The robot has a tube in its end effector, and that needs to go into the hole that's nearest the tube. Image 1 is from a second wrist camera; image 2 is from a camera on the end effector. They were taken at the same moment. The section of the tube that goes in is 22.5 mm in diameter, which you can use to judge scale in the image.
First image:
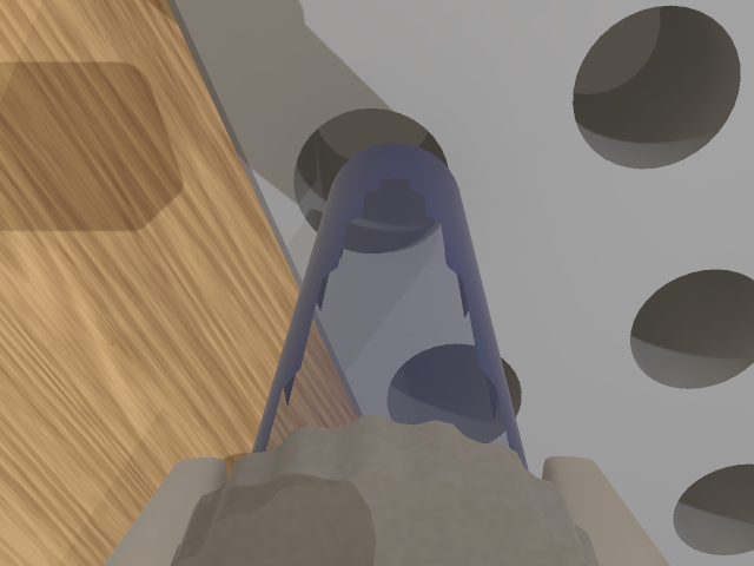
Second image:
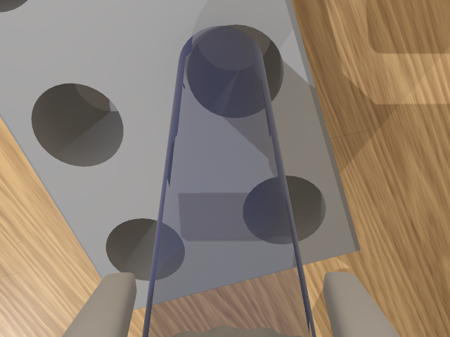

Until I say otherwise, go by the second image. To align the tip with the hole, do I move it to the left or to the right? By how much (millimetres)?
Right, 4 mm
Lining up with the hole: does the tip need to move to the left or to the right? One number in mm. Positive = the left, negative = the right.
-4
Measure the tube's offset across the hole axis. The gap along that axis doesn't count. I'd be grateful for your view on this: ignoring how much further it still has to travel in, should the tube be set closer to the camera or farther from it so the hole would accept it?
farther
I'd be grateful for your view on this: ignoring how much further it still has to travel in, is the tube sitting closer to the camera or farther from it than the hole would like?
closer
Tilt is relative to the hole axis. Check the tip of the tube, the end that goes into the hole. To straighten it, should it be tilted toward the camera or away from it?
Away from it
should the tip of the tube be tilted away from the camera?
yes
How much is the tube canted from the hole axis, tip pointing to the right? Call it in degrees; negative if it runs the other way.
-1
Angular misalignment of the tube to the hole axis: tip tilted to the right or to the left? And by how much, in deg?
Left, 1°
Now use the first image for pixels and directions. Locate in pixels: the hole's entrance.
(371, 184)
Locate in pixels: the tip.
(394, 207)
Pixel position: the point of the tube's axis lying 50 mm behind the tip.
(391, 334)
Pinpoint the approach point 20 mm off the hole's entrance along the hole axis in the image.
(370, 236)
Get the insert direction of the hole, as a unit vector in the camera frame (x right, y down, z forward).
[0.00, -0.49, 0.87]
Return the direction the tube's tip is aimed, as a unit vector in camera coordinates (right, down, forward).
[0.03, -0.37, 0.93]
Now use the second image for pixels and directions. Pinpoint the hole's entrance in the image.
(235, 73)
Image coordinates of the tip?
(221, 65)
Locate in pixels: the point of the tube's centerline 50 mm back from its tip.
(224, 182)
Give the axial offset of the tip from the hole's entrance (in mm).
3 mm
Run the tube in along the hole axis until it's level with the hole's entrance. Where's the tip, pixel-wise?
(221, 62)
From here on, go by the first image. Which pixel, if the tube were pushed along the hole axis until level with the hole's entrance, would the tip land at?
(394, 201)
